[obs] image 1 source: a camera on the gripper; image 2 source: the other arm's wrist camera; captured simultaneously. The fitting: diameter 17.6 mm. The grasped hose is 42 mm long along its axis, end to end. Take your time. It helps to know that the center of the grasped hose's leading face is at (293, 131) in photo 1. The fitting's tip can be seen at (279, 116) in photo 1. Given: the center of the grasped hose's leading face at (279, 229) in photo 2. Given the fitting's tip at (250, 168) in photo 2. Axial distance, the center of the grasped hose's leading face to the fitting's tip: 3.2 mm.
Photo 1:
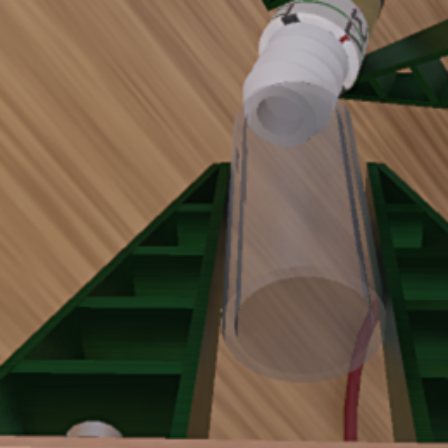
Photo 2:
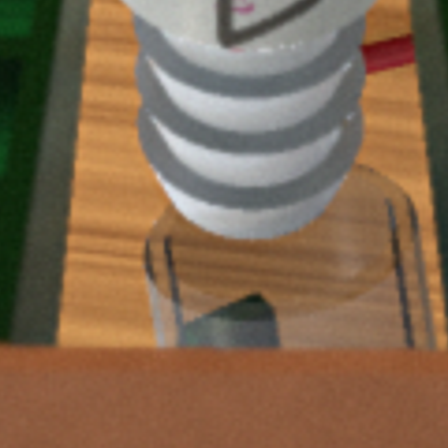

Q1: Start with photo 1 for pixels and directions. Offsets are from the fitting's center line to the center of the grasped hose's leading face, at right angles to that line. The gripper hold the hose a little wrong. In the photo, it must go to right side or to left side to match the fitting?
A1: Left side
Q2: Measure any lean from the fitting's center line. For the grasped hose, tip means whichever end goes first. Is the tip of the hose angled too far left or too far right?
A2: Too far left
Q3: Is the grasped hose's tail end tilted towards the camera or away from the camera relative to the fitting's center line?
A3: towards
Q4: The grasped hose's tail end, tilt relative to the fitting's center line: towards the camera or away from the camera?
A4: towards
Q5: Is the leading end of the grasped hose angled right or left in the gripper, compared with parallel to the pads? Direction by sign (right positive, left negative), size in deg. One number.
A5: -1.9
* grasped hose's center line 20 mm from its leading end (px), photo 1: (297, 207)
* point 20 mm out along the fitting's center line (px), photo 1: (244, 188)
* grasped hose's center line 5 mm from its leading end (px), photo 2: (289, 291)
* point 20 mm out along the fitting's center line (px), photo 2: (252, 362)
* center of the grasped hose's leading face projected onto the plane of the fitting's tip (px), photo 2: (279, 196)
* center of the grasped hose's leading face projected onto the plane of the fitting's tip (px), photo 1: (297, 120)
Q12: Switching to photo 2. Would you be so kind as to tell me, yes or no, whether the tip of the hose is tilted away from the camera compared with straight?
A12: Yes
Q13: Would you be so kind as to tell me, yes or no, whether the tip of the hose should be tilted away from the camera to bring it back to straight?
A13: No
